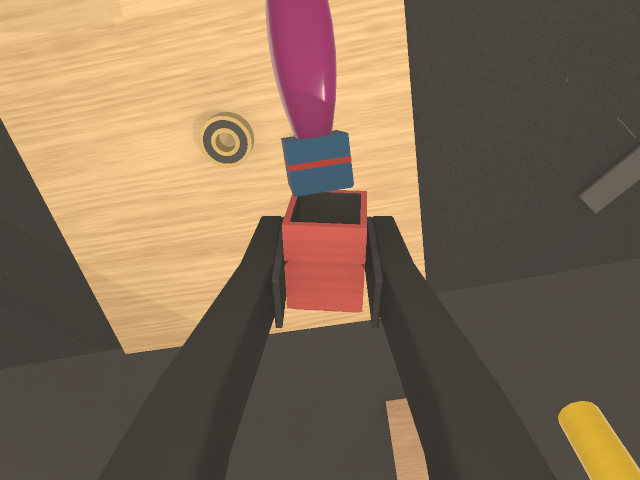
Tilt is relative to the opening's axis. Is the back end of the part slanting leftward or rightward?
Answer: It slants leftward.
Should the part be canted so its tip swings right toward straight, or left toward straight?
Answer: Left
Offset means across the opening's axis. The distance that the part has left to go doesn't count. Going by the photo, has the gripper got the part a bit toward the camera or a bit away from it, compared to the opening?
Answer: A bit toward the camera, 1.0 mm.
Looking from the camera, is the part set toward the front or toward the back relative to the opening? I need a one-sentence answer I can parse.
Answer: It is set toward the front.
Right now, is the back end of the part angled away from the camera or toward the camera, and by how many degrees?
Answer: Away from the camera, 14 degrees
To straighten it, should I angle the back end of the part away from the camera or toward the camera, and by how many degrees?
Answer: Toward the camera, 14 degrees
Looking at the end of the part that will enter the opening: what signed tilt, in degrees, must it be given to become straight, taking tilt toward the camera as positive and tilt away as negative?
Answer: -14°
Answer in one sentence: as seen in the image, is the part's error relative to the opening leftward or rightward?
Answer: Its error is leftward.
